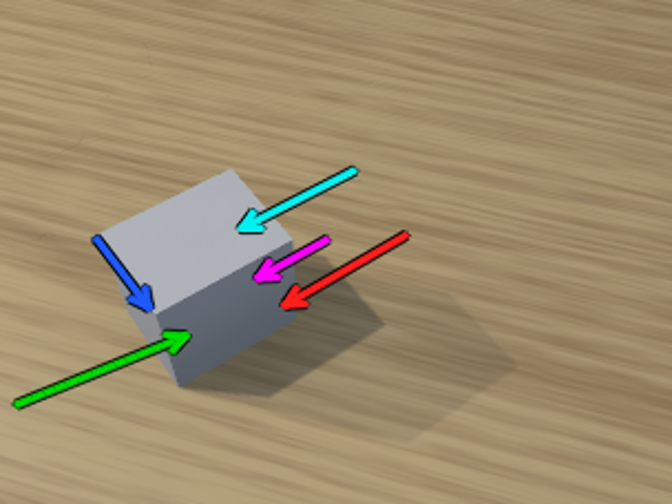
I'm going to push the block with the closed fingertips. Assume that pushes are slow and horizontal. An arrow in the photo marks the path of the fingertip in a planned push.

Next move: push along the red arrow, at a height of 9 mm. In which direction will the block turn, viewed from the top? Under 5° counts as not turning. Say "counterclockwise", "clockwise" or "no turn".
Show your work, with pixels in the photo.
The push goes from [405, 235] to [285, 304].
In the photo, it goes mostly left.
The center of mass is at [204, 279]. Projected to the push's height, it's at [208, 297].
The push's line passes below the center of mass.
Pushing left, below the center of mass, turns it clockwise.
Answer: clockwise
